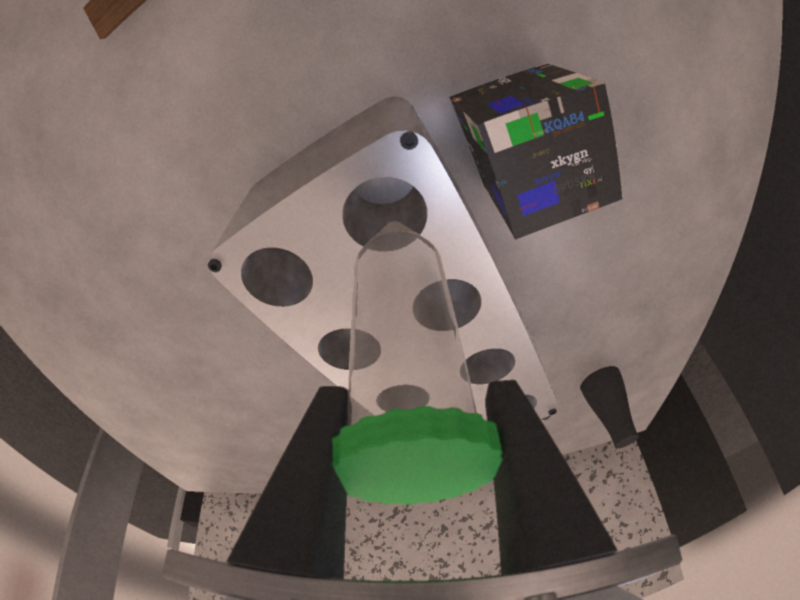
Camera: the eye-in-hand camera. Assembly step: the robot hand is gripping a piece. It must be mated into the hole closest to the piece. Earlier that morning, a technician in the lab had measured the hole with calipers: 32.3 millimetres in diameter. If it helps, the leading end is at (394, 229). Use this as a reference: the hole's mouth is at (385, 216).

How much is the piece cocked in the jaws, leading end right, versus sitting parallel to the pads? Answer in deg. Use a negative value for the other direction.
-4
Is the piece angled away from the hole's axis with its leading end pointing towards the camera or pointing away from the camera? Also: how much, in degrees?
0°
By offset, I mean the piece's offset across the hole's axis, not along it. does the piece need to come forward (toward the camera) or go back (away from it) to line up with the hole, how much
forward, 6.0 mm
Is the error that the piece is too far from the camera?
Yes
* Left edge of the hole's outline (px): (342, 219)
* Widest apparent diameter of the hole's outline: 85 px
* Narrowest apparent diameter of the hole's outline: 74 px
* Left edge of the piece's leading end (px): (385, 230)
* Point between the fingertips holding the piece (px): (418, 395)
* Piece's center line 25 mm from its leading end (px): (398, 267)
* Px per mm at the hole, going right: 2.7
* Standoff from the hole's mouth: 0.2 mm
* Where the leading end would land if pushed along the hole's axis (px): (394, 229)
